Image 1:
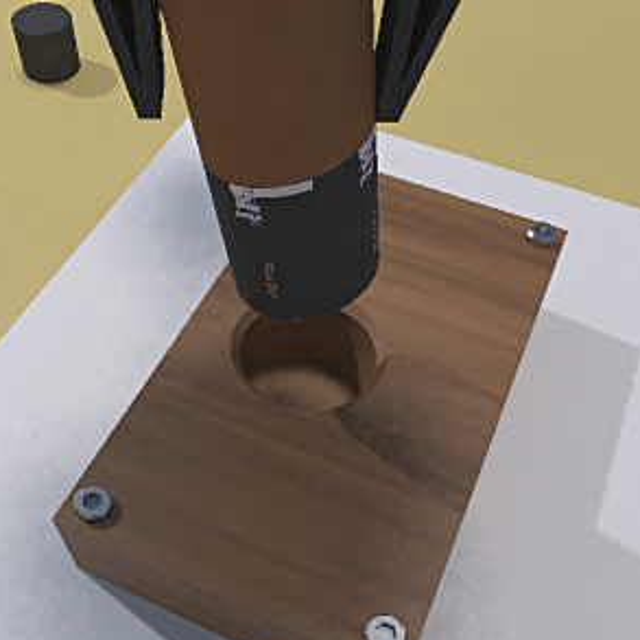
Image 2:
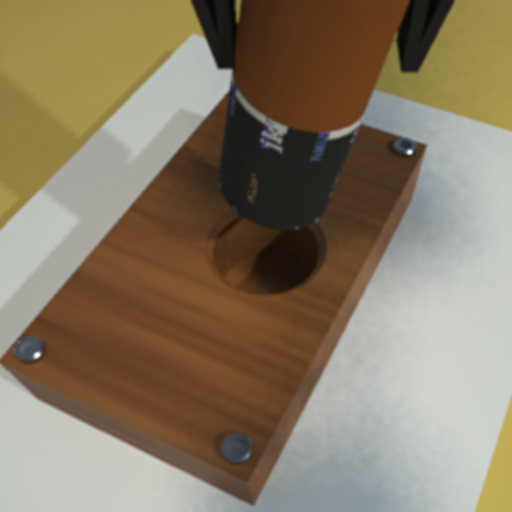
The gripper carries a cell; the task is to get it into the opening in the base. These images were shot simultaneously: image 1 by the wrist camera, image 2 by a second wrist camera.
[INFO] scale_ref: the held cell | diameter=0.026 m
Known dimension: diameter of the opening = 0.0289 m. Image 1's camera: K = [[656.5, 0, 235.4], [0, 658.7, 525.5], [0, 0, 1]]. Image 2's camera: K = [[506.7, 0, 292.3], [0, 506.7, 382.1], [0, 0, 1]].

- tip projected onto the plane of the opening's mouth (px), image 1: (295, 345)
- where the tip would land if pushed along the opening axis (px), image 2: (276, 247)
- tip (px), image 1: (305, 267)
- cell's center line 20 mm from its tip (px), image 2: (294, 109)
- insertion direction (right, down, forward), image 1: [-0.01, 0.45, 0.89]
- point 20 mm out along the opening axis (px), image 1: (321, 270)
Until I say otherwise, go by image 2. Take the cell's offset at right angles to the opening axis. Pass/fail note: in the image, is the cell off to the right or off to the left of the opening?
Off to the right
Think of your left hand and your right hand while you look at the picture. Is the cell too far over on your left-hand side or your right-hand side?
It's too far over on the right-hand side.
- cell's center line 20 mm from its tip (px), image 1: (290, 163)
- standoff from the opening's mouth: 20.2 mm
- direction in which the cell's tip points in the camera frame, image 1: [0.21, 0.45, 0.87]
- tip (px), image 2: (274, 187)
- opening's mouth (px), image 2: (266, 245)
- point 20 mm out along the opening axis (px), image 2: (262, 186)
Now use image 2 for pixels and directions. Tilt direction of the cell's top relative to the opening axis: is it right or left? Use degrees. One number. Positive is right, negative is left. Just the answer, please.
+13
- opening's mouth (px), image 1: (308, 347)
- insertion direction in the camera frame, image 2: [-0.01, 0.45, 0.89]
